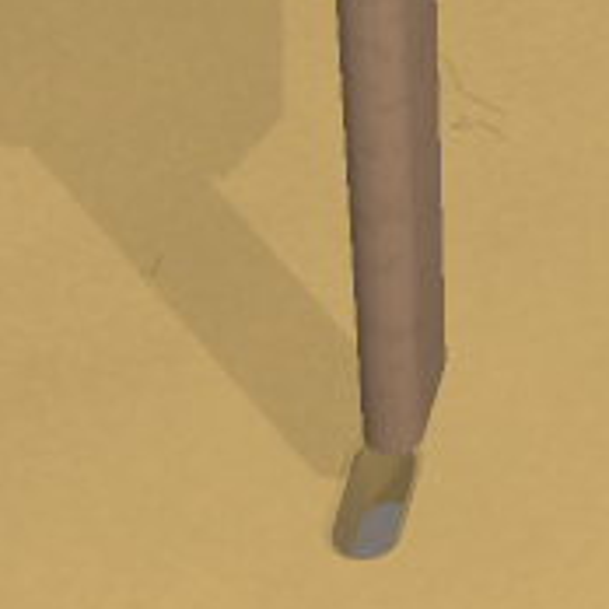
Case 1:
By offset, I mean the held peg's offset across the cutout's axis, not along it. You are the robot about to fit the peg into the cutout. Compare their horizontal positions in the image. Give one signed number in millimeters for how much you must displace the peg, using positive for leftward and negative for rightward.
+2.2 mm
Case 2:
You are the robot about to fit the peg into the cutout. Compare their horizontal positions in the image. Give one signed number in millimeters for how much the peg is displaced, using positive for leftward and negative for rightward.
-2.2 mm
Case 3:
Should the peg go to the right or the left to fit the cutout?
It should go to the left.
